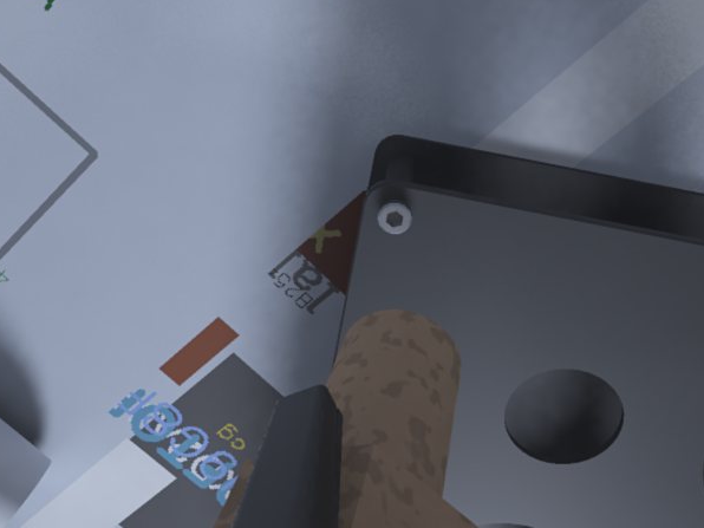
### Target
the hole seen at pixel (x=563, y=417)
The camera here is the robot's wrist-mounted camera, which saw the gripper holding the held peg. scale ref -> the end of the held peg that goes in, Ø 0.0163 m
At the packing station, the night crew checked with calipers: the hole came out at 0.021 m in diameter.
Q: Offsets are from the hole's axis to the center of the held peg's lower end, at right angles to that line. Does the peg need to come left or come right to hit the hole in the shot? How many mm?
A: Right, 23 mm
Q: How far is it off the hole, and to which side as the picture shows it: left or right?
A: 23 mm to the left
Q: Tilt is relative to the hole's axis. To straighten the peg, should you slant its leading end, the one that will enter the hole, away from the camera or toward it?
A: away
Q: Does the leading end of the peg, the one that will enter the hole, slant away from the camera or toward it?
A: toward
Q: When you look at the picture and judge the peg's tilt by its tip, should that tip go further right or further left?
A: The tip should go further left.
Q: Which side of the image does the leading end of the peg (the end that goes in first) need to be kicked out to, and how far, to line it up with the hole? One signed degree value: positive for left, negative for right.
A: 8°
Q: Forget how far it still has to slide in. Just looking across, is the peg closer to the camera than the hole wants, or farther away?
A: closer
